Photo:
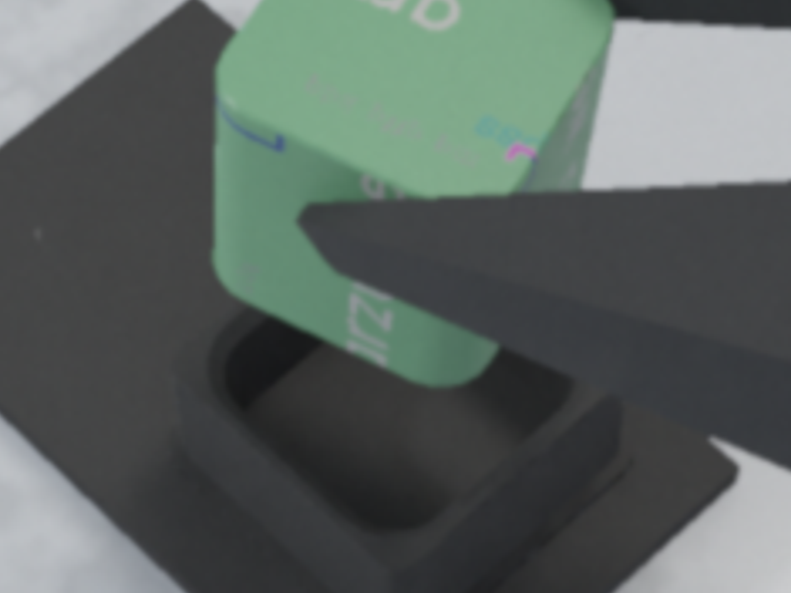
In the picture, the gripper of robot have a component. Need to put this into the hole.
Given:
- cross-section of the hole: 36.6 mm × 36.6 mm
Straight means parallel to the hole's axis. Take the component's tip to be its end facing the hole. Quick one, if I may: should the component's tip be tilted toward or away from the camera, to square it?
Away
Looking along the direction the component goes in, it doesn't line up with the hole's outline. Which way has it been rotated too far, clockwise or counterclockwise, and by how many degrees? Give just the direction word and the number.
counterclockwise 18
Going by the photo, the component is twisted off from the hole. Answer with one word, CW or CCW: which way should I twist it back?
CW
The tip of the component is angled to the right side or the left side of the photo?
It is angled to the left side.
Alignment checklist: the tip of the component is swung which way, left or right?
left
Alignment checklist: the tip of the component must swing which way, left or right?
right
